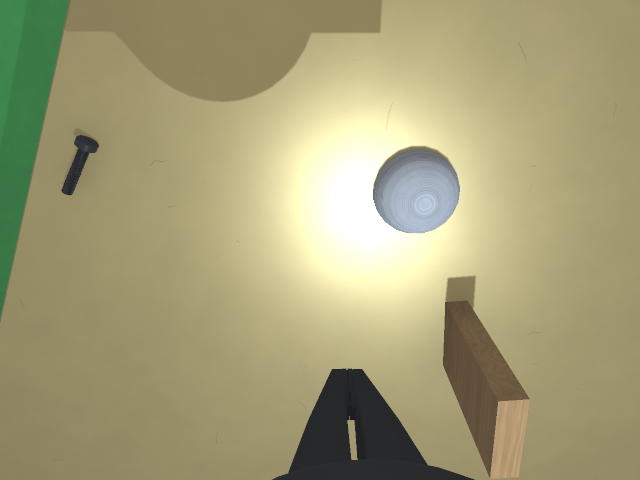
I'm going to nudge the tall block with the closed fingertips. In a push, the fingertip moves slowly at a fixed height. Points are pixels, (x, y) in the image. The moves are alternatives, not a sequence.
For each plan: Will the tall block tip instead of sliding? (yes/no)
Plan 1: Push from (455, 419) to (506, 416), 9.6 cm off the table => yes
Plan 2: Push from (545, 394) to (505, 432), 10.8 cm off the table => yes
